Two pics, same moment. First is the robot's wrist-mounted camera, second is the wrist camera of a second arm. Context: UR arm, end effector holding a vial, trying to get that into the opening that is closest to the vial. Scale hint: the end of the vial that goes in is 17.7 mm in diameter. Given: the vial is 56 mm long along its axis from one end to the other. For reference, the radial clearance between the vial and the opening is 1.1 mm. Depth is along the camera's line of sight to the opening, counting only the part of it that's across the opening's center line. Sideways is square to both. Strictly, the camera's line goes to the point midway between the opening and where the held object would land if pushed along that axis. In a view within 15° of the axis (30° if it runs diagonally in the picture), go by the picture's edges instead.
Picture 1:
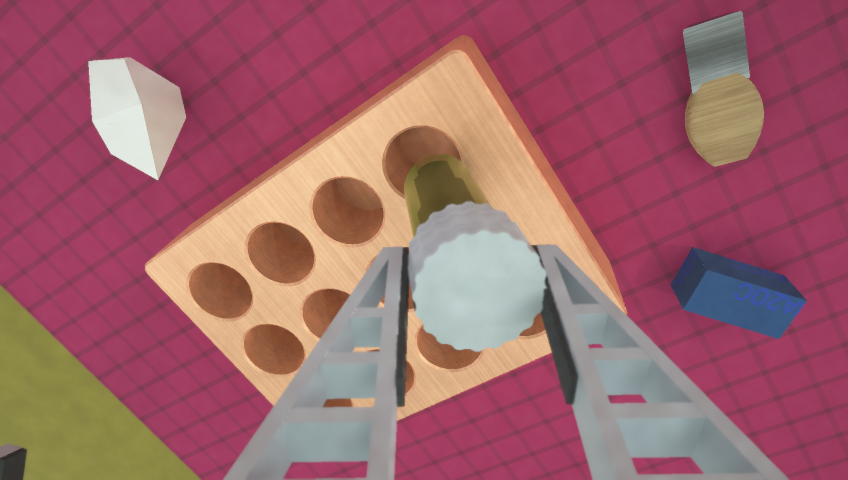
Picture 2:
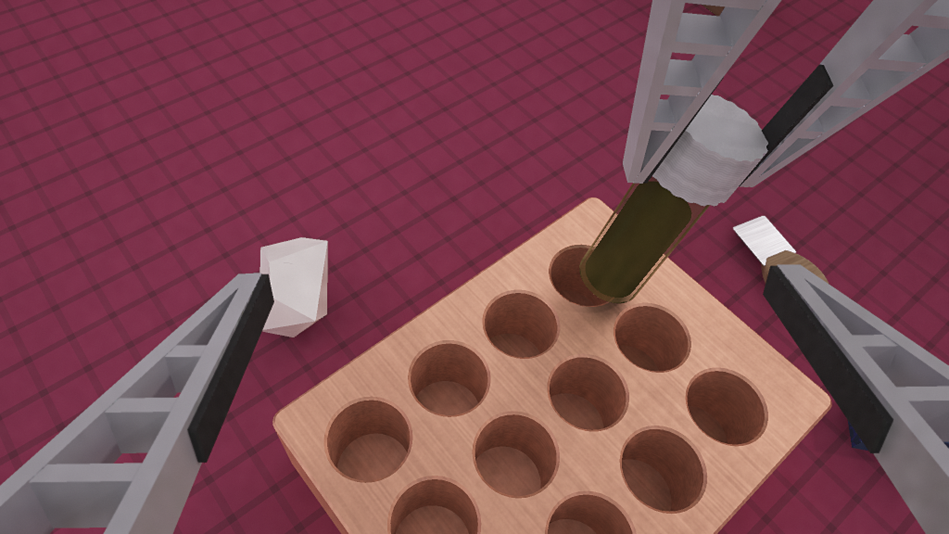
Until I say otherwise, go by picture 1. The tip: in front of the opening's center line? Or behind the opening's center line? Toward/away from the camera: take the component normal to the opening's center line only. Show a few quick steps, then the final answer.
Picture 1: tip at x=438, y=187, opening at x=422, y=165
Picture 2: tip at x=607, y=279, opening at x=585, y=274
Let g be the gap along the axis, d the offset away from picture 1's camera, and s the offset to the right in picture 1
s ≈ 5.6 mm
In picture 1 it looks 3.6 mm out along the axis: 0.35 g + 0.94 d - 0.05 s = 3.6
In picture 2 it looks 1.1 mm out along the axis: 0.58 g - 0.8 d + 0.17 s = 1.1
Solving: g = 3.9 mm, d = 2.7 mm
So: Behind

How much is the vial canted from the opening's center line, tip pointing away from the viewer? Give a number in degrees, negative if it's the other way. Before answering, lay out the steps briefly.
Tip at x=438, y=187
50 mm back along its center line: x=473, y=275
If it were straight, that would be at x=409, y=291
The difference has a component of 30.6 px toward the viewer
At about 4.95 px/mm, that's 30.6 / 4.95 = 6.2 mm
Its tail end leans asin(6.2 / 50) = 7° that way, so its tip points away from the viewer
So: +7
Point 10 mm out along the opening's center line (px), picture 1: x=417, y=179
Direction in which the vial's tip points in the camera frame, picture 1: [-0.10, -0.39, 0.92]
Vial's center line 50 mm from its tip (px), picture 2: x=705, y=147
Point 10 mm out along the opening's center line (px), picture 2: x=593, y=255
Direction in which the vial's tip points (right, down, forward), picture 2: [-0.27, 0.60, 0.75]
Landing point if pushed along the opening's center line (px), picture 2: x=604, y=286
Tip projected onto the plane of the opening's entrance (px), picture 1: x=440, y=182

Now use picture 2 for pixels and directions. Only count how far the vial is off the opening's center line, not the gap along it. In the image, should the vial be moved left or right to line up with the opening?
Left
